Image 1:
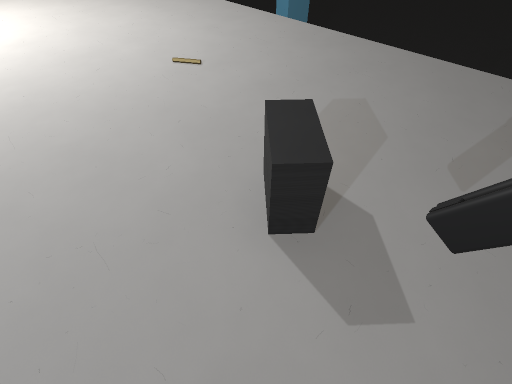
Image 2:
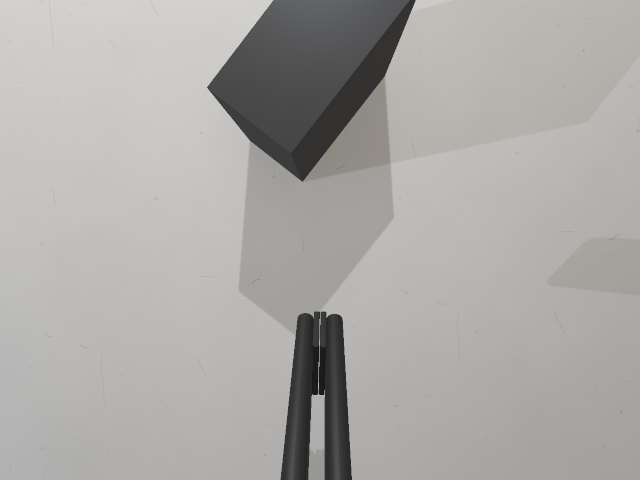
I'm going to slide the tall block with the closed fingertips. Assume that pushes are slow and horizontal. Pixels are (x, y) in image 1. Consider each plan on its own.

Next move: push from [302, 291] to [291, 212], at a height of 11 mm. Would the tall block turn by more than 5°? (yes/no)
no

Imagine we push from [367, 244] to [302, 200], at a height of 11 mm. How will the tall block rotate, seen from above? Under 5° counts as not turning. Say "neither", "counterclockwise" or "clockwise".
clockwise

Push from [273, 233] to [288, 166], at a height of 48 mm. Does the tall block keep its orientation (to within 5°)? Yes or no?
Yes

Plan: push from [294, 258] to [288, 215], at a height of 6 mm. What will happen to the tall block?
It slides along with almost no turn.
